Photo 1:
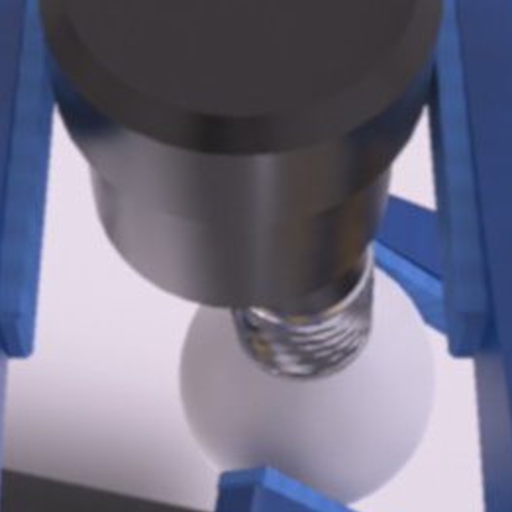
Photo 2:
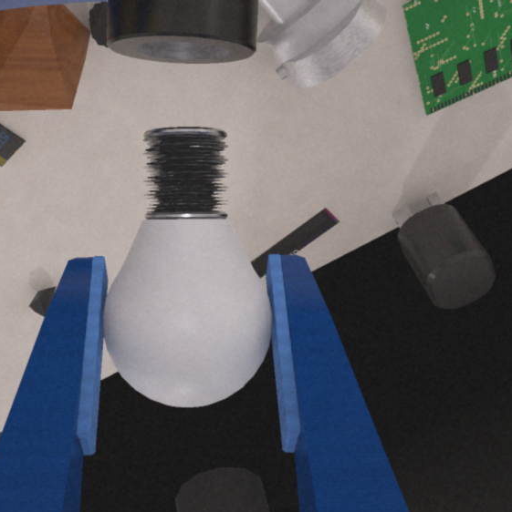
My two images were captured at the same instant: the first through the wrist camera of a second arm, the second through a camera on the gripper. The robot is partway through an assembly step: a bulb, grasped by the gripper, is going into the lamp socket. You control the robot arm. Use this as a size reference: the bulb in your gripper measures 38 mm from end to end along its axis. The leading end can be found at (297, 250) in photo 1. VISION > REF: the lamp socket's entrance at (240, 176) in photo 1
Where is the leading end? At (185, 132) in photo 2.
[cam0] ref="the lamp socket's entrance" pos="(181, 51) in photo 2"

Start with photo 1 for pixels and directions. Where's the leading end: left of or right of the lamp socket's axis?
right
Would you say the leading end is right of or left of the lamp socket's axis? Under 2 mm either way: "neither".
right
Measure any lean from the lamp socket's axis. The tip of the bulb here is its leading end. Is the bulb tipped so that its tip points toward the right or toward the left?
Its tip points toward the left.
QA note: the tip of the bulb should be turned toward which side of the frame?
Right
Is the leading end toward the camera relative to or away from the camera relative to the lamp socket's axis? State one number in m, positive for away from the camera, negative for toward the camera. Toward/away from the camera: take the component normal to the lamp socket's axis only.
0.0004
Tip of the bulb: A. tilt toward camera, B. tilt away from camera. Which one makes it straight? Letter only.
B
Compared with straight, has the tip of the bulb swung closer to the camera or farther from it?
closer
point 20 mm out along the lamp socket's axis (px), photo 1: (240, 302)
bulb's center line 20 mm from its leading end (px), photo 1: (304, 349)
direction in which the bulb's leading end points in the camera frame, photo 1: [-0.06, -0.57, -0.82]
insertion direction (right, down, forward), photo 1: [0.00, -0.60, -0.80]
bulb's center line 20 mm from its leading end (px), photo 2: (186, 277)
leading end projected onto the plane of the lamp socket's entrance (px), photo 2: (188, 45)
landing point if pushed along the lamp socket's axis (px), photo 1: (302, 173)
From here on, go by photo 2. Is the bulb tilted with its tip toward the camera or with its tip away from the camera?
It's tilted 3° with its tip away from the camera.
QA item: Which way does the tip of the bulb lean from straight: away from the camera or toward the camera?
The tip leans 3° away from the camera.
